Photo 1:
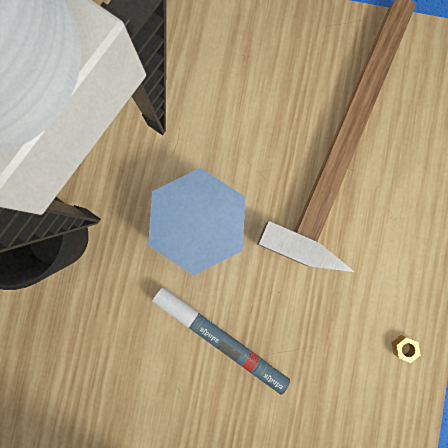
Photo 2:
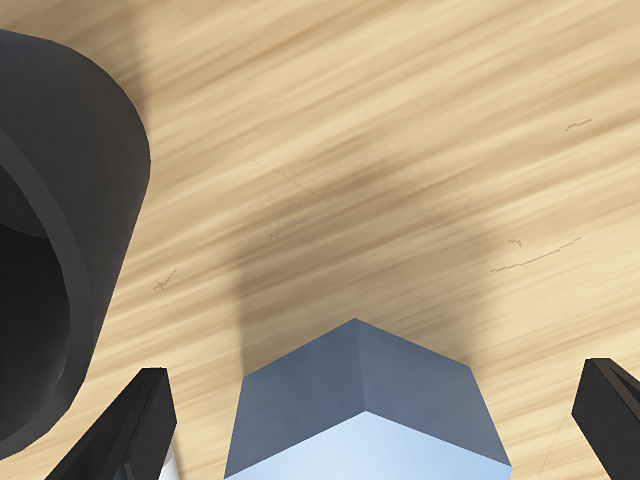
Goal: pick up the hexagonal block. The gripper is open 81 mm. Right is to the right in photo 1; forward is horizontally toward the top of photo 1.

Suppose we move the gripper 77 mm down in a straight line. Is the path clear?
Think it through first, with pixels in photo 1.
Path of the gripper's tip: [124, 171] to [146, 189]
Height above the table: 57 mm to -20 mm
After 25 mm, a finger hits the cup at [66, 222].
Answer: No
